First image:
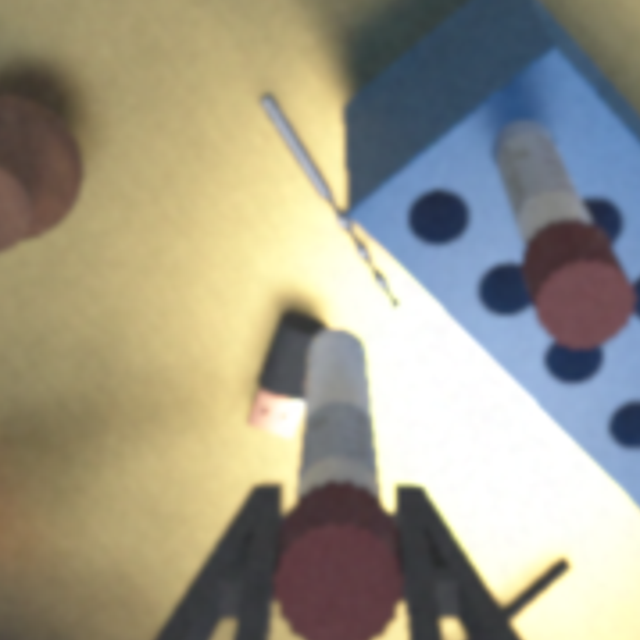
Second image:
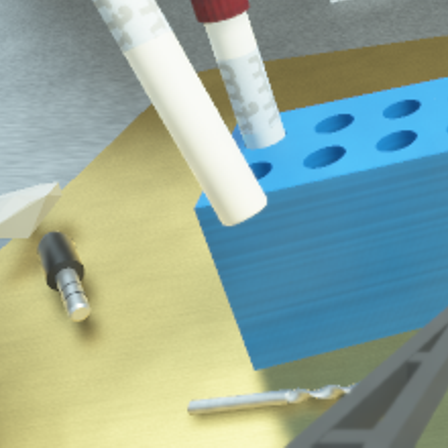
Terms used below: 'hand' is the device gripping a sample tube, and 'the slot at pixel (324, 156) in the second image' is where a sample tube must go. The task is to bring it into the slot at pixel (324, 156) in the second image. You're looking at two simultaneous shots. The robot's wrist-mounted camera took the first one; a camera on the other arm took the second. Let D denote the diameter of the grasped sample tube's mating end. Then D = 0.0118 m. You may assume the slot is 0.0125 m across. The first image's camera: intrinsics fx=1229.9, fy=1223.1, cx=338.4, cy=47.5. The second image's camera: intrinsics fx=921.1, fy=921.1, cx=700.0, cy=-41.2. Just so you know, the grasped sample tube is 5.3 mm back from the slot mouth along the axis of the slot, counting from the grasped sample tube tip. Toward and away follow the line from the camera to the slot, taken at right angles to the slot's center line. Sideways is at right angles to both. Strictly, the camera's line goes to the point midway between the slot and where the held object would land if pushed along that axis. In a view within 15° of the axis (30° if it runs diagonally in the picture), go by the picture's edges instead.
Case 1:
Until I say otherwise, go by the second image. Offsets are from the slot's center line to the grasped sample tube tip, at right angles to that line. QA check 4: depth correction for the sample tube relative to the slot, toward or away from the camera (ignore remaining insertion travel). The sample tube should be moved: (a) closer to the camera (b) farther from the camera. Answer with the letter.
b
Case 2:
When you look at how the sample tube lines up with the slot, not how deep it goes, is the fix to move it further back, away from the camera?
Yes
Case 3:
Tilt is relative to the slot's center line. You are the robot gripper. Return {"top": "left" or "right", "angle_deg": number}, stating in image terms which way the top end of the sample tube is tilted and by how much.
{"top": "left", "angle_deg": 10}
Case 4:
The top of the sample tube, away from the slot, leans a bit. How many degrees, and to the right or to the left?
10° to the left
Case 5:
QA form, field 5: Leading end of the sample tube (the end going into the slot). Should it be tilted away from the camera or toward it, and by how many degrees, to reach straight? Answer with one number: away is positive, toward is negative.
16°
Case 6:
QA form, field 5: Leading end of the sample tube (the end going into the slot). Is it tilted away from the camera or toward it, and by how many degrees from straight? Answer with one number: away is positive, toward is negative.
-16°
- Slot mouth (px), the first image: (507, 289)
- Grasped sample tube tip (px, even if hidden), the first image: (338, 355)
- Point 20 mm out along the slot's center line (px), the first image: (523, 343)
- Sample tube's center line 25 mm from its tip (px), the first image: (338, 390)
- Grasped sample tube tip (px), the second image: (246, 214)
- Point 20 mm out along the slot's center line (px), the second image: (306, 98)
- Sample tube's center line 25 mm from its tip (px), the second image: (200, 132)
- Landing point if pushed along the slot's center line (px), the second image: (252, 230)
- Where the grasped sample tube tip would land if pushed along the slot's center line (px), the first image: (338, 340)
